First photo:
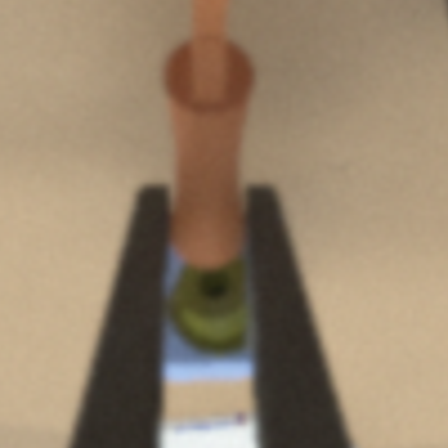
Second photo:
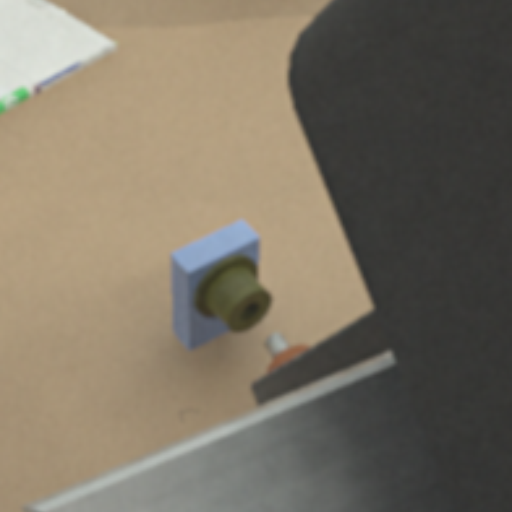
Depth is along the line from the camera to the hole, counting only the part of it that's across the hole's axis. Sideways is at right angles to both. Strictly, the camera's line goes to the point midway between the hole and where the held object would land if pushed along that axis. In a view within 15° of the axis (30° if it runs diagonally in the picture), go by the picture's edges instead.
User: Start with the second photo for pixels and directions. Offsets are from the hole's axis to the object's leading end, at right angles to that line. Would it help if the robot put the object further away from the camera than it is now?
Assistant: No
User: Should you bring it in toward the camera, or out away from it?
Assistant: In toward the camera
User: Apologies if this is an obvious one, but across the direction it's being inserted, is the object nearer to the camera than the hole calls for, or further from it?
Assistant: further
